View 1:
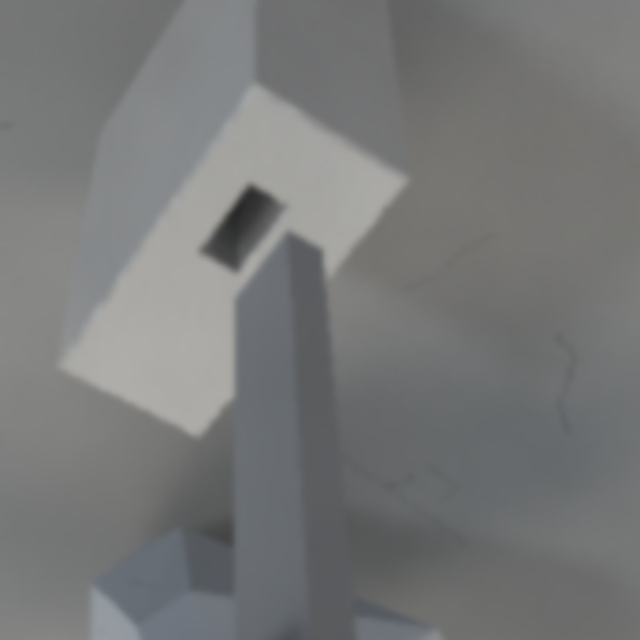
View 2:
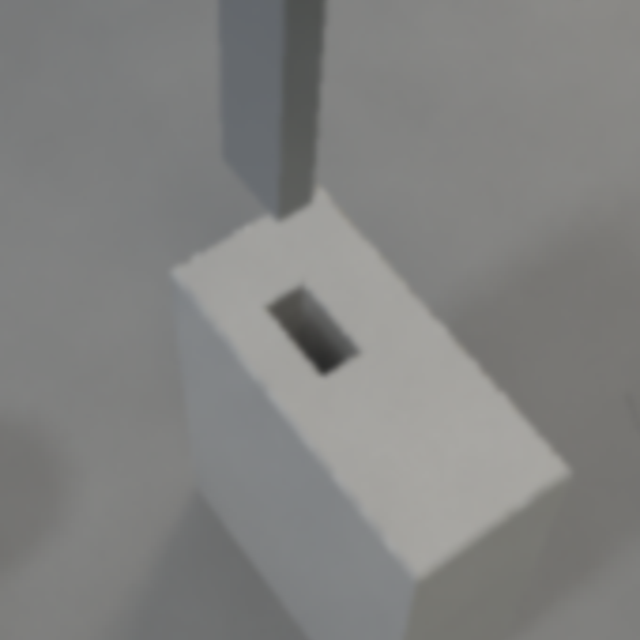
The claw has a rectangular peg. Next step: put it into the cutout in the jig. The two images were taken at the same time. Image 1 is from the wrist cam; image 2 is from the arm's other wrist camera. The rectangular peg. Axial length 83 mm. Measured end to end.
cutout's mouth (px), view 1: [242, 230]
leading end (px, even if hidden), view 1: [277, 271]
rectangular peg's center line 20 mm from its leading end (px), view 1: [283, 412]
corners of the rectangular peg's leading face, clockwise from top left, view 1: [288, 233], [315, 247], [267, 308], [241, 294]
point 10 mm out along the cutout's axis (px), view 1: [241, 285]
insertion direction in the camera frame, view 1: [0.00, -0.67, 0.74]
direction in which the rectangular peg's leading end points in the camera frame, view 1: [-0.02, -0.68, 0.73]
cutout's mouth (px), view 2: [312, 328]
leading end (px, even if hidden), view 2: [267, 183]
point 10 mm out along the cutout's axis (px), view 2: [314, 274]
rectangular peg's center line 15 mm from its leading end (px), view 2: [269, 73]
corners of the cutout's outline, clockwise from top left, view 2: [265, 306], [303, 283], [360, 351], [322, 375]
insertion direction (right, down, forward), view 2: [-0.01, 0.52, 0.86]
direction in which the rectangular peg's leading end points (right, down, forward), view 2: [-0.03, 0.53, 0.85]
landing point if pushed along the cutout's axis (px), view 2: [268, 281]
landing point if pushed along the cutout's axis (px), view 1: [277, 177]

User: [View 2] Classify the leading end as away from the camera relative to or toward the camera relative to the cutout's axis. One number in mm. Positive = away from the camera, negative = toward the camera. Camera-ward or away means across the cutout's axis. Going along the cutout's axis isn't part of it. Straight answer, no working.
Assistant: 5.4

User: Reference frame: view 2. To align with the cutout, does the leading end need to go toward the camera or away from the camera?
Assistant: toward

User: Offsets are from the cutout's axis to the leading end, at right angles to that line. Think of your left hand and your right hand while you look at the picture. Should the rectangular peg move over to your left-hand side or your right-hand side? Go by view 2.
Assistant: It should move over to the right-hand side.

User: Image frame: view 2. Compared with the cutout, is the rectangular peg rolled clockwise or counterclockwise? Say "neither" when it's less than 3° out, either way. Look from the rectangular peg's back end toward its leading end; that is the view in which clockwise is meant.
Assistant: neither

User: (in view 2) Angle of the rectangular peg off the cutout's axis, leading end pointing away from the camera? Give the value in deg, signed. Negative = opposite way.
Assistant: -1
